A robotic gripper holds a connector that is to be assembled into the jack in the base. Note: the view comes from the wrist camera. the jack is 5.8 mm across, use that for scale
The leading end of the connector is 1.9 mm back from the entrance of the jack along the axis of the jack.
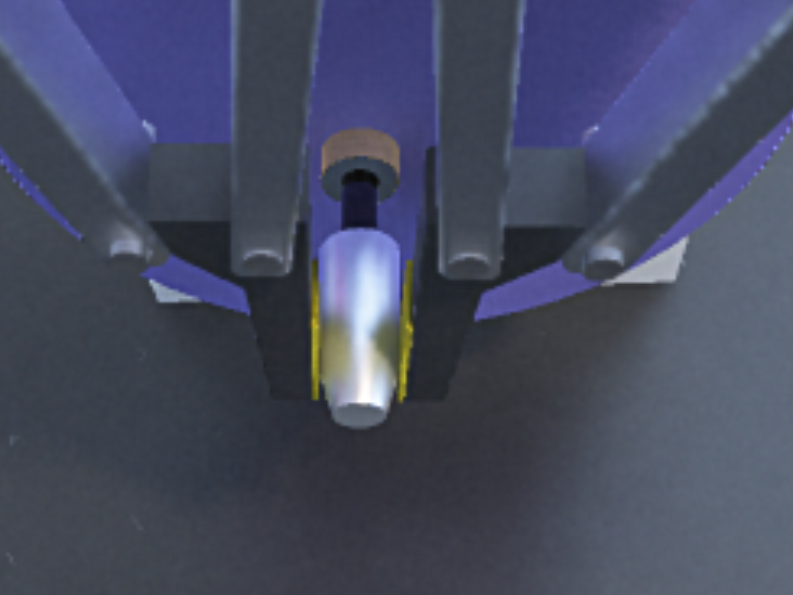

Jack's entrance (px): (360, 181)
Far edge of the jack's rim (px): (360, 193)
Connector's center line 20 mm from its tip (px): (359, 306)
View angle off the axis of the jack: 53.8 degrees
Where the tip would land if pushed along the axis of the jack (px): (359, 178)
